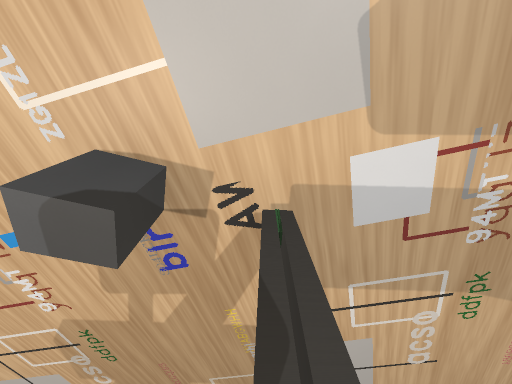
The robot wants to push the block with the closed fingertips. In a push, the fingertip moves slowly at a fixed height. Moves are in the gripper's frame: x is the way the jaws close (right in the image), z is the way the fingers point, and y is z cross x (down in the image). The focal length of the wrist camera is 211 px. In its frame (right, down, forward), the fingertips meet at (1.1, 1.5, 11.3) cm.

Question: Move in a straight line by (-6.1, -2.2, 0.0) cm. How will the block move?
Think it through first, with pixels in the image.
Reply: The push goes from (276, 220) to (154, 180).
In the image, it goes mostly left.
The center of mass is at (105, 201). Projected to the push's height, it's at (125, 186).
The push's line passes above the center of mass.
Pushing left, above the center of mass, turns it counterclockwise.
Answer: It slides, and turns counterclockwise by about 15° (seen from above).
